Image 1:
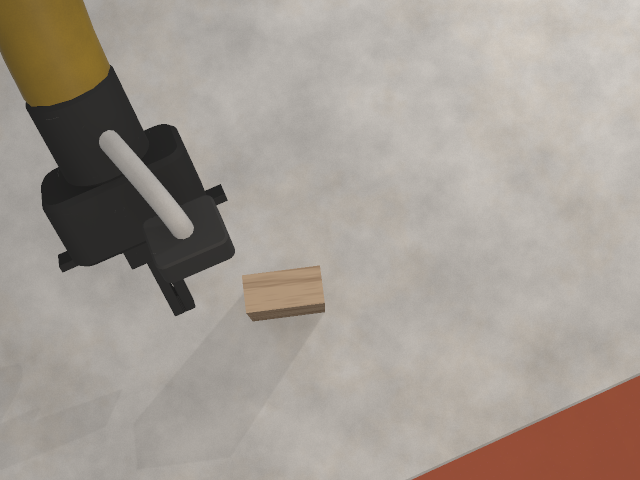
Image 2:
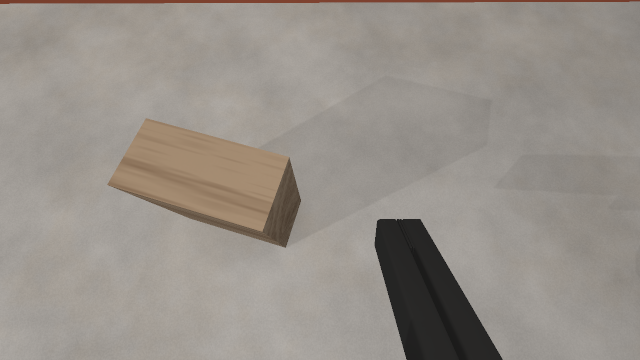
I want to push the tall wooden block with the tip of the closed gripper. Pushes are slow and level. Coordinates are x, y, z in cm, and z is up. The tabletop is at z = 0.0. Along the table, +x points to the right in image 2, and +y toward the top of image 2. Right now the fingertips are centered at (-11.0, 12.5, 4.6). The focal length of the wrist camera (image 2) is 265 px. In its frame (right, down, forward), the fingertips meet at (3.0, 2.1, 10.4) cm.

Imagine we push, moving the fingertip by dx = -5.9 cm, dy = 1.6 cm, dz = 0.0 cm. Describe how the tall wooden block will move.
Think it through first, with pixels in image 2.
The push goes from (397, 232) to (251, 194).
In image 2, it goes mostly left.
The center of mass is at (228, 194). Projected to the push's height, it's at (217, 185).
The push's line passes through the center of mass.
Pushing left, through the center of mass, slides it with almost no turn.
Answer: It slides along with almost no turn.
